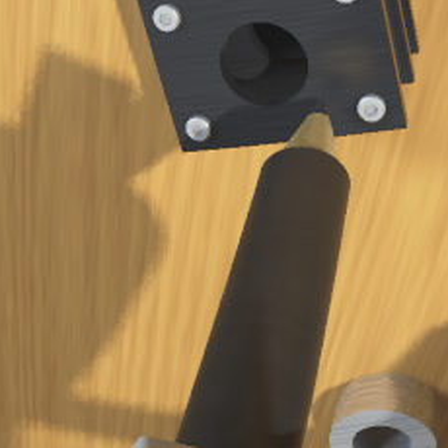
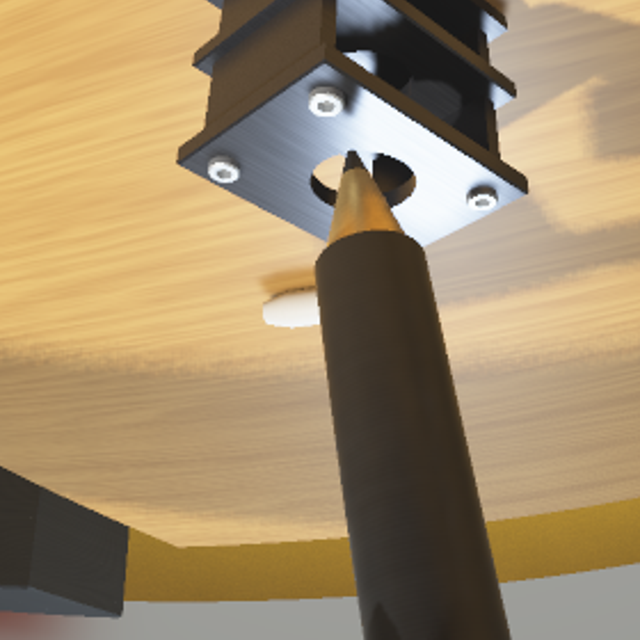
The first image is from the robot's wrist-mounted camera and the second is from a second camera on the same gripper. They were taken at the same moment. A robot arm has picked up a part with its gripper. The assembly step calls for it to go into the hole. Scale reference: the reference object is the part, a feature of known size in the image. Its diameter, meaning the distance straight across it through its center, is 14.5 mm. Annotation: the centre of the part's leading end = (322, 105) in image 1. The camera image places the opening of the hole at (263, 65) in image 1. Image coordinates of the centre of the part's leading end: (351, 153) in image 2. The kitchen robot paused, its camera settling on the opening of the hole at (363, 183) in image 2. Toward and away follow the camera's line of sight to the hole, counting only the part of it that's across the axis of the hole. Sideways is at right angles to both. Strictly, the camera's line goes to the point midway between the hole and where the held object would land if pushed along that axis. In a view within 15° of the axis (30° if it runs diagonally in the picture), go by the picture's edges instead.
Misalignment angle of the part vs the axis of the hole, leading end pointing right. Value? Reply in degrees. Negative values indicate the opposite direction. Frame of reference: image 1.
-7
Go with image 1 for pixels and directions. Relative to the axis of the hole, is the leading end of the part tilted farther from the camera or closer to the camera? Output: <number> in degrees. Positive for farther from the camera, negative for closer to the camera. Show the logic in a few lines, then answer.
If it were straight, the part would be seen about 28° from end-on
It's seen about 37° from end-on
Its back end leans 37 - 28 = 9° farther from the camera, so its leading end points closer to the camera
Final answer: -9
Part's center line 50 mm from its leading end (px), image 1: (270, 326)
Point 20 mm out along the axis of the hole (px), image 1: (233, 113)
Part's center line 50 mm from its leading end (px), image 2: (406, 471)
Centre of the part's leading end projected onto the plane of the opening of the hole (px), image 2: (352, 133)
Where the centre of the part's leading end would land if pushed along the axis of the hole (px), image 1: (325, 96)
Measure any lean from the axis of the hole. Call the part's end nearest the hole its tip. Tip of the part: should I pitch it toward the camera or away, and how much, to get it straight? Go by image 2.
Toward, 8°
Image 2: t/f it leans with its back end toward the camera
true
